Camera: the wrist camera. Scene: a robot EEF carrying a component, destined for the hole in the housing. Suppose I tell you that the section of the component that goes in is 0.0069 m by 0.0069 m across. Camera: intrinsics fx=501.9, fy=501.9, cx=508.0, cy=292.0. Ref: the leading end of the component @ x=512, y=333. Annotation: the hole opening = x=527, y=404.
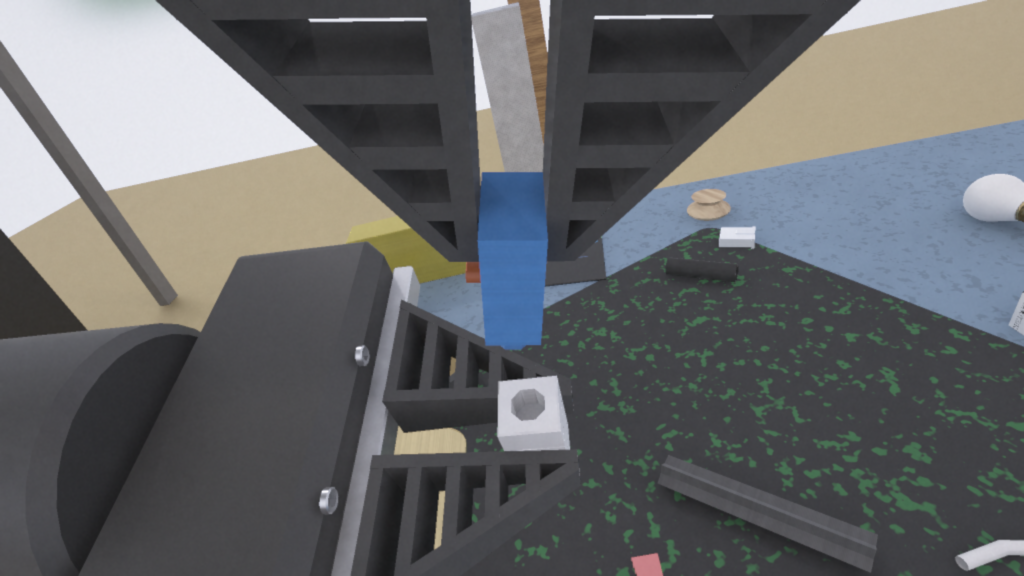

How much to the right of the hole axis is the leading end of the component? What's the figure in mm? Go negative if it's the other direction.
1

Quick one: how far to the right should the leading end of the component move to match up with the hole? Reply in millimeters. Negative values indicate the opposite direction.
-1
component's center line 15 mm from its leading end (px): x=512, y=273
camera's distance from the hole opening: 10.7 cm
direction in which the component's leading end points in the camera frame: [0.01, 0.66, 0.75]
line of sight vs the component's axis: 36.7°
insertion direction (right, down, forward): [0.19, 0.65, 0.74]
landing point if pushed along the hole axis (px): x=534, y=402
